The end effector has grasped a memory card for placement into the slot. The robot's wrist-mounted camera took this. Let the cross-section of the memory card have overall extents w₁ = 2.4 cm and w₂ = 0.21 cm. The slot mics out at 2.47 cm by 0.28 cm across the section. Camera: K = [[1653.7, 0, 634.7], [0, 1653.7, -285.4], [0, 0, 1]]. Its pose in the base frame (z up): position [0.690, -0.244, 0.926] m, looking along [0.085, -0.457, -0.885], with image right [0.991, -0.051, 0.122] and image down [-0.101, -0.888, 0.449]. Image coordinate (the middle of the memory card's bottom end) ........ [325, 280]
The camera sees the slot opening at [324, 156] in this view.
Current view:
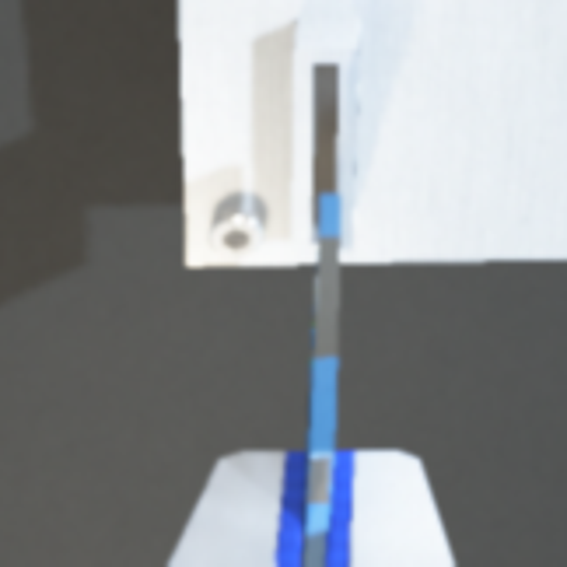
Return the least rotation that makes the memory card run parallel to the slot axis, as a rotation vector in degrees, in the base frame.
[0, -1, 0]

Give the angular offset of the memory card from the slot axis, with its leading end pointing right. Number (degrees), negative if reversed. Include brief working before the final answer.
Leading end at [325, 280]
30 mm back along its center line: [315, 531]
If it were straight, that would be at [311, 532]
The difference has a component of 4.8 px right
At about 11.36 px/mm, that's 4.8 / 11.36 = 0.4 mm
Its rear end leans asin(0.4 / 30) = 1° that way, so its leading end points left
Final answer: -1

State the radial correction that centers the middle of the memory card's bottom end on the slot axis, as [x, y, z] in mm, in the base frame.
[1.1, 11.2, 0.0]

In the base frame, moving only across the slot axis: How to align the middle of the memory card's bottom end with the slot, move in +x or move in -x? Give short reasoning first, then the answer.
Move right ≈ -0.9 mm, along [0.98, -0.18, 0.00]
Move away from the camera ≈ -11.3 mm, along [-0.18, -0.98, 0.00]
x: -0.9 × 0.98 + -11.3 × -0.18 = 1.2 mm
Final answer: +x

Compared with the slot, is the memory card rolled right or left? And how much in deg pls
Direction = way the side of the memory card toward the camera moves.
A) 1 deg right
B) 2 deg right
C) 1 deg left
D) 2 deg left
B

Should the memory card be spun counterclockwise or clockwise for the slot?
Counterclockwise

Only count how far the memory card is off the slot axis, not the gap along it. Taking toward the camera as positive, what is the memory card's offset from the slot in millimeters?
-11.3 mm

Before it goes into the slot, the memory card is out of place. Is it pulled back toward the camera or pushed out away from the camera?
Pushed out
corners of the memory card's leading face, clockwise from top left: [321, 192], [342, 193], [329, 362], [310, 362]
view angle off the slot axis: 41 deg
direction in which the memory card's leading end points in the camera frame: [-0.14, -0.45, 0.88]

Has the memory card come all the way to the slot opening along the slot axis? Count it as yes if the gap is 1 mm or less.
no
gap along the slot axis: 6.3 mm
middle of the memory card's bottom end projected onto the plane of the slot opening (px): [328, 236]
